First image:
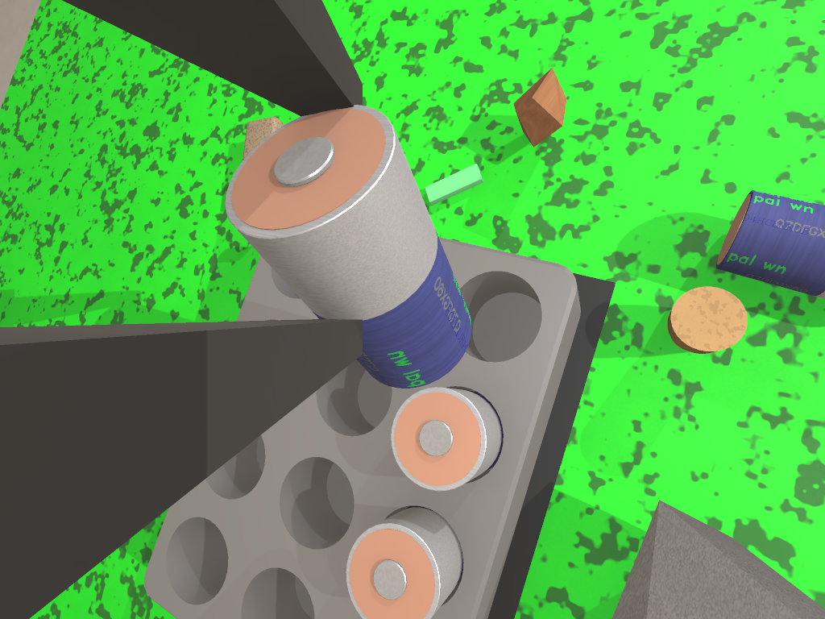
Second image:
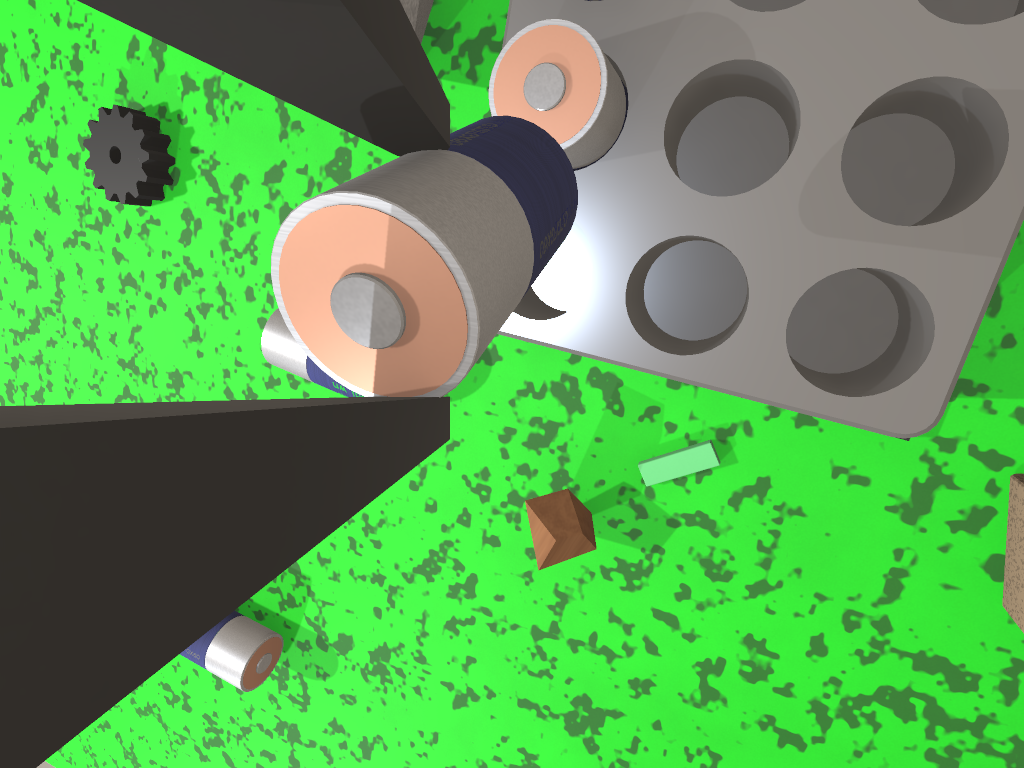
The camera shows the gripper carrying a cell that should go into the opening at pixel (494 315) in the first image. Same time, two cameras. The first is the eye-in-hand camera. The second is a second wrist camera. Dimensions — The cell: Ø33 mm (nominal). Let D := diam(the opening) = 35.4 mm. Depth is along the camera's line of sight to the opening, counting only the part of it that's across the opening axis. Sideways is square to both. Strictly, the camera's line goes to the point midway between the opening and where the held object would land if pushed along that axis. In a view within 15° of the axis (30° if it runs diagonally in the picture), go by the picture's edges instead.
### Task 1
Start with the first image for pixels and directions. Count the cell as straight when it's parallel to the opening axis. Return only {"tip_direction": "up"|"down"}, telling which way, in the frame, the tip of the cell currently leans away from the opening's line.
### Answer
{"tip_direction": "down"}

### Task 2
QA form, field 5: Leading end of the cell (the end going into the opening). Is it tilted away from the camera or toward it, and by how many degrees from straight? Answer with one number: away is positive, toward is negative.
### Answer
-11°

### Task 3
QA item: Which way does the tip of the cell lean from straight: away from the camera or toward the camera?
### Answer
The tip leans 11° toward the camera.

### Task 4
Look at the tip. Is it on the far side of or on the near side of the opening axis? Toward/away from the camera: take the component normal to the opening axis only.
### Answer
far side
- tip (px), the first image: [413, 333]
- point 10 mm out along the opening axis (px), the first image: [488, 310]
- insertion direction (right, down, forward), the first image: [0.36, 0.19, 0.91]
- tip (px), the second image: [506, 194]
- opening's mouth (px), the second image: [539, 265]
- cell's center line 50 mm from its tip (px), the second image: [405, 280]
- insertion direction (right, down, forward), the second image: [0.36, -0.19, 0.91]
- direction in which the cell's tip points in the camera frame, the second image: [0.31, -0.53, 0.79]
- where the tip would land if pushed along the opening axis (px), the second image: [570, 213]
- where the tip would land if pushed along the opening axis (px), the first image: [463, 353]

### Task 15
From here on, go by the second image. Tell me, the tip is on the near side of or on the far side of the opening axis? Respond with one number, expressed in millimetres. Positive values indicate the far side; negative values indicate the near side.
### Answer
-7.8
